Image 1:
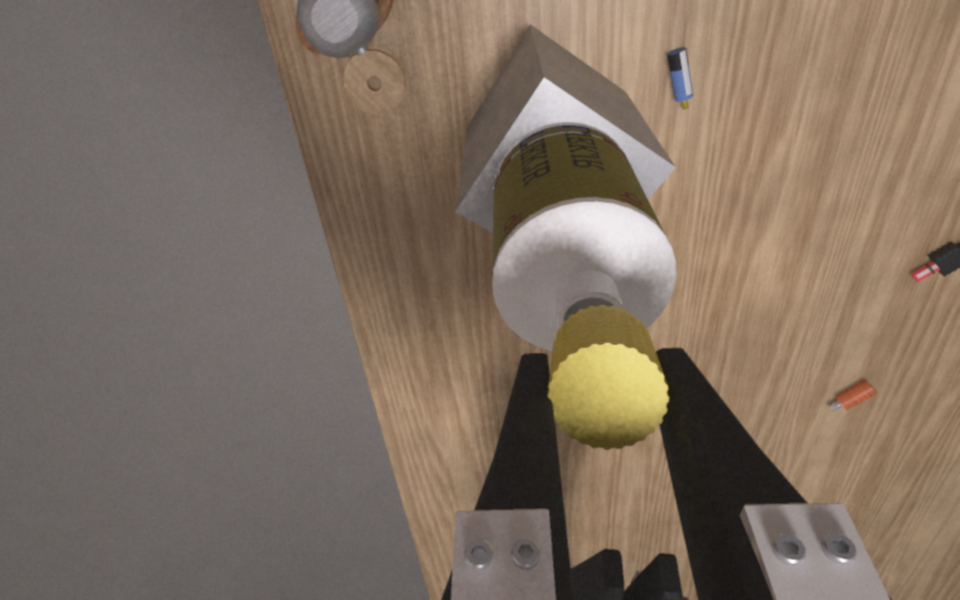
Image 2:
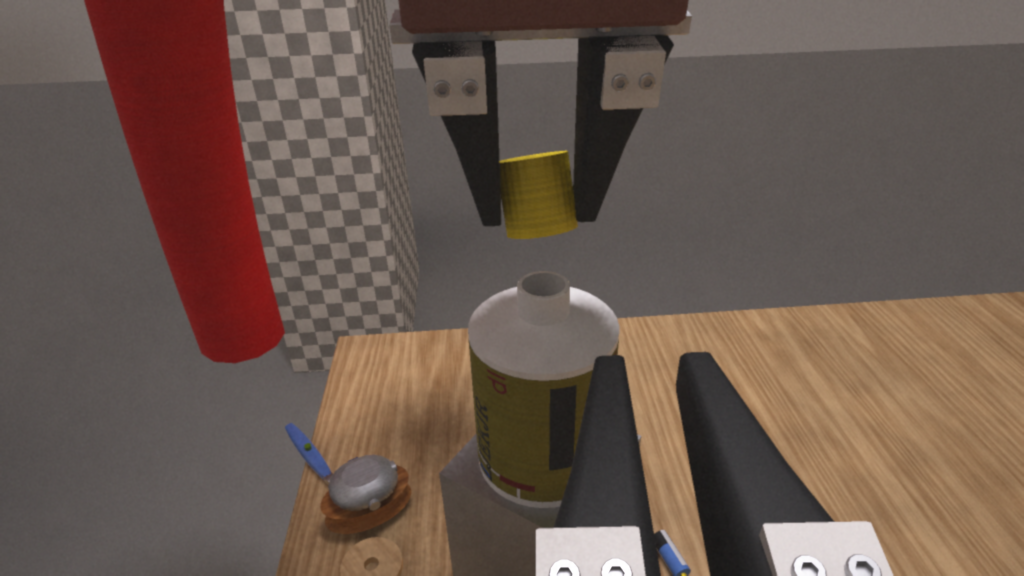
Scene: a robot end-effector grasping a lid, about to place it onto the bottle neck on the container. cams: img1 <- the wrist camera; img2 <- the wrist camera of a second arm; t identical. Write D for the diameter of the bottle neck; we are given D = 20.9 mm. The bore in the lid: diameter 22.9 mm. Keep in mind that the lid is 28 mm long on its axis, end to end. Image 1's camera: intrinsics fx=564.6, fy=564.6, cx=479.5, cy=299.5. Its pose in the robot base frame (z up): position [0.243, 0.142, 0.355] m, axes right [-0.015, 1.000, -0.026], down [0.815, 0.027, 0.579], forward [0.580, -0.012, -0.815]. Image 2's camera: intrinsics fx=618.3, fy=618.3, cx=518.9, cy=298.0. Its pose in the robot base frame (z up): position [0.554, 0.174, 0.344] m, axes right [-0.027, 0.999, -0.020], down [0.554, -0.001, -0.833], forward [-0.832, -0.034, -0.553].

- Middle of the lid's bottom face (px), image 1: [602, 351]
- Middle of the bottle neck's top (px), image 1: [590, 320]
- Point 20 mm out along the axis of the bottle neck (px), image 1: [600, 363]
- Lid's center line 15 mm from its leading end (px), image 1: [604, 374]
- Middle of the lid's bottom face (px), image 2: [542, 231]
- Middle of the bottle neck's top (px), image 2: [543, 284]
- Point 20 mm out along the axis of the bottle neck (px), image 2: [543, 239]
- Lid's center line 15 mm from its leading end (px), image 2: [536, 191]
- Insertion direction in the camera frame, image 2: [0.02, 0.83, 0.55]
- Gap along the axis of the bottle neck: 20.8 mm
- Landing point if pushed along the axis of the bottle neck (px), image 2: [542, 277]
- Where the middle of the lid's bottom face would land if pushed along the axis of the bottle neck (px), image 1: [591, 307]

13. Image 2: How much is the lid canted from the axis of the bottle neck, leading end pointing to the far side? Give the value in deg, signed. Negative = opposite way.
-18

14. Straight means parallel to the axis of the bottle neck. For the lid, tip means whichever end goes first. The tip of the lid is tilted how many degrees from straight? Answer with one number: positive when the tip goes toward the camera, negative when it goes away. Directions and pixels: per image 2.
+18°

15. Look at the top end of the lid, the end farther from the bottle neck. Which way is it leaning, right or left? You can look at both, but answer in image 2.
Left

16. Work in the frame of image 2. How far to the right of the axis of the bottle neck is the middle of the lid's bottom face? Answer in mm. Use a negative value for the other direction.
-0.4

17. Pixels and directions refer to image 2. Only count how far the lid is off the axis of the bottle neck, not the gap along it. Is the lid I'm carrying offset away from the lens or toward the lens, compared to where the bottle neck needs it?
It's offset away from the lens.

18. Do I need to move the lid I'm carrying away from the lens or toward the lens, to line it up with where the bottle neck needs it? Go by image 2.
I need to move it toward the lens.
